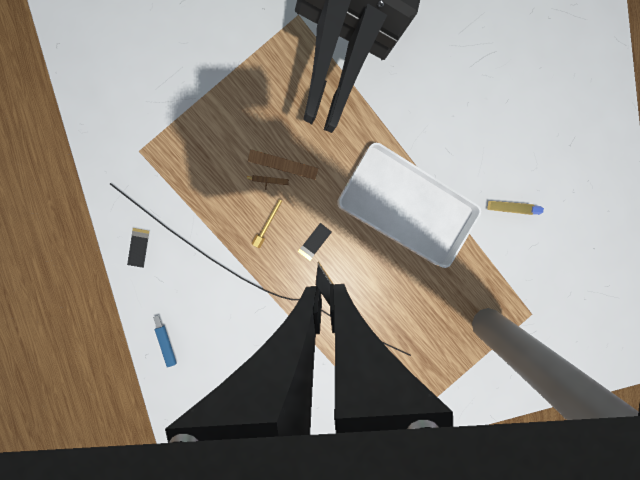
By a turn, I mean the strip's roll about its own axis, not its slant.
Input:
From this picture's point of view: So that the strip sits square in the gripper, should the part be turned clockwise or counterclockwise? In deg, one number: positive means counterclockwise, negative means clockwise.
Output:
-27.3
